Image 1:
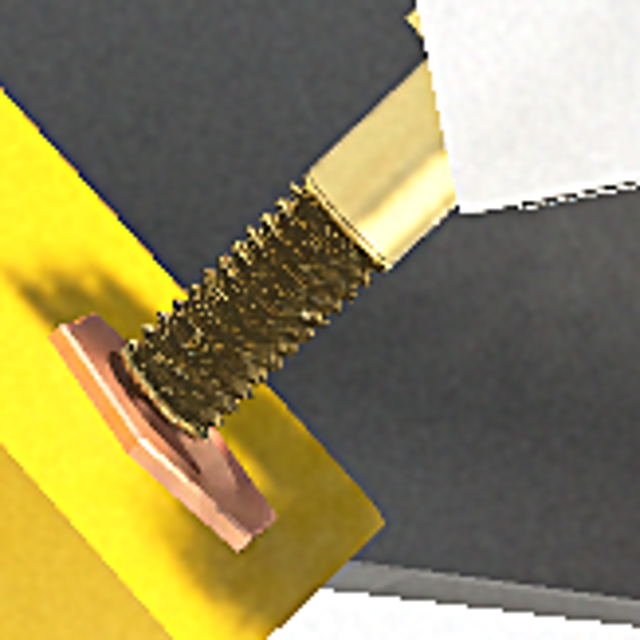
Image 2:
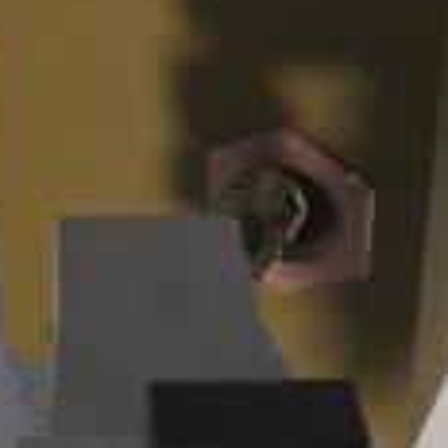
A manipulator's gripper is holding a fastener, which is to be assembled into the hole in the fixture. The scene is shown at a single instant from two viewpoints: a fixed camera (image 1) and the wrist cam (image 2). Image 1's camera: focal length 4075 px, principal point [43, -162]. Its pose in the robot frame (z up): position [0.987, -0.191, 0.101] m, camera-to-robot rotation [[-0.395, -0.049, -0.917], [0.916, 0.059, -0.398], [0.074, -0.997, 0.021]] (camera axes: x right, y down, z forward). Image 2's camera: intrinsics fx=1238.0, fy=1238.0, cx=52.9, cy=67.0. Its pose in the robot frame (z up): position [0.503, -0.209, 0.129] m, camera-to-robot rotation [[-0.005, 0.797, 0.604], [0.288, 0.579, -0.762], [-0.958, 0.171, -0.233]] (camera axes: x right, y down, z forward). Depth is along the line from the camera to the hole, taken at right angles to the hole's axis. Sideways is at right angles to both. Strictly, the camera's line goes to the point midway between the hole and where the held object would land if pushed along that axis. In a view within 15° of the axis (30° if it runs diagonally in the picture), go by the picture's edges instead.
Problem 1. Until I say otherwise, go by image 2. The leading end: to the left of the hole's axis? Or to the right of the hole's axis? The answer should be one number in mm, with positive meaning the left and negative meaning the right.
+3.2
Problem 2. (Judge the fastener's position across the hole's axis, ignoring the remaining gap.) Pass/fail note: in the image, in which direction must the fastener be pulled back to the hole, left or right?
Right
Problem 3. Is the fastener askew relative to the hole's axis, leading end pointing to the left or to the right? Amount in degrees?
1° right
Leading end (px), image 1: [160, 397]
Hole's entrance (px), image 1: [172, 421]
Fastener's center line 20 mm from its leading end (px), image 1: [314, 251]
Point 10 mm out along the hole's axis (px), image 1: [249, 348]
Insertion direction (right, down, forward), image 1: [-0.71, 0.69, 0.13]
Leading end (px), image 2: [268, 199]
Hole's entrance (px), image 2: [284, 214]
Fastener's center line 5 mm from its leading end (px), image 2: [255, 215]
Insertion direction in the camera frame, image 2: [0.51, -0.41, 0.76]
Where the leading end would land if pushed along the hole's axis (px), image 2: [269, 199]
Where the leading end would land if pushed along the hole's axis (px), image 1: [157, 399]
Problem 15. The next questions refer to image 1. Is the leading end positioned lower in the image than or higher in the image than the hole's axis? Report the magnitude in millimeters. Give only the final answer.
2.4 mm higher
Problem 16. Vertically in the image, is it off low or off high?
High
